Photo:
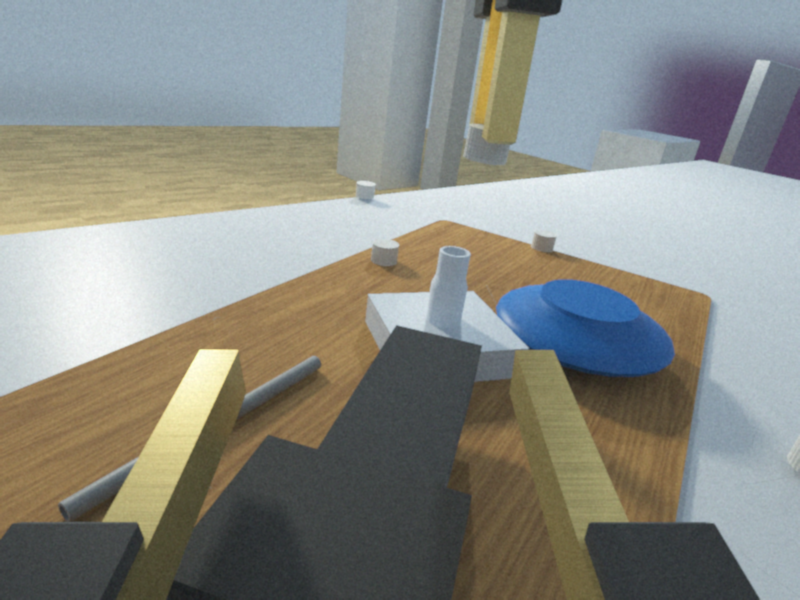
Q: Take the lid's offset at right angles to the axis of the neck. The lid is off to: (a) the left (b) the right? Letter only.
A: b
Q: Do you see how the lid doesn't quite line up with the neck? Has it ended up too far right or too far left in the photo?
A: It's ended up too far right.
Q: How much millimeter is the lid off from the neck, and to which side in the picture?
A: 6.2 mm to the right
